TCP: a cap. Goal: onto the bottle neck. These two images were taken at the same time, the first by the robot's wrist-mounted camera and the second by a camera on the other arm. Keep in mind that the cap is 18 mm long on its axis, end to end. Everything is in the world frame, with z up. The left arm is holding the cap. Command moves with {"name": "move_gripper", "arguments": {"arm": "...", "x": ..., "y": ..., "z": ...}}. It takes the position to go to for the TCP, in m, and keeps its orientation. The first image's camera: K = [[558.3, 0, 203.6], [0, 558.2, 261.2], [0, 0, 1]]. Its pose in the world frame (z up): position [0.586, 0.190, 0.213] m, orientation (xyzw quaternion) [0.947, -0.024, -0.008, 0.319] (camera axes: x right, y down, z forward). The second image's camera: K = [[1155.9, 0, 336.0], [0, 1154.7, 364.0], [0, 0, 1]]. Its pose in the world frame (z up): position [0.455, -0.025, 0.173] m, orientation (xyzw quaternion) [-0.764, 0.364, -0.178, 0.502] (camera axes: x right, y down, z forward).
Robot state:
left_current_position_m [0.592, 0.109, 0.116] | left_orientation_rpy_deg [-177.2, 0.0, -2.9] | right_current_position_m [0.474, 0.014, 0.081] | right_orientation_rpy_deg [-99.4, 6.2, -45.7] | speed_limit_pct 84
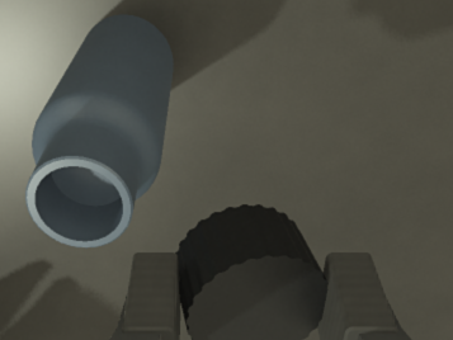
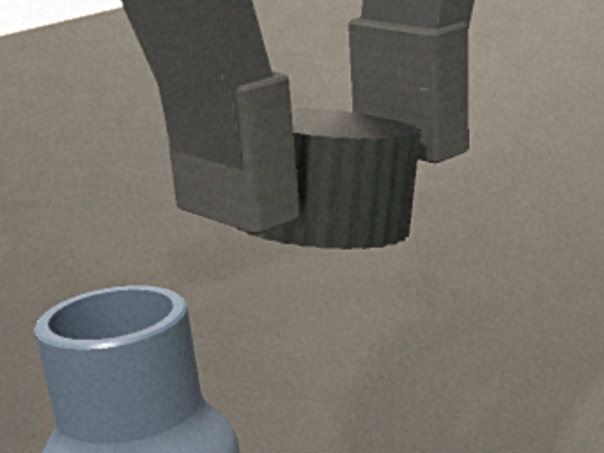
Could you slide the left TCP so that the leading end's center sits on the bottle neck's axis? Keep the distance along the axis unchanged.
{"name": "move_gripper", "arguments": {"arm": "left", "x": 0.556, "y": 0.122, "z": 0.116}}
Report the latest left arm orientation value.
[-177.2, 0.0, -2.9]
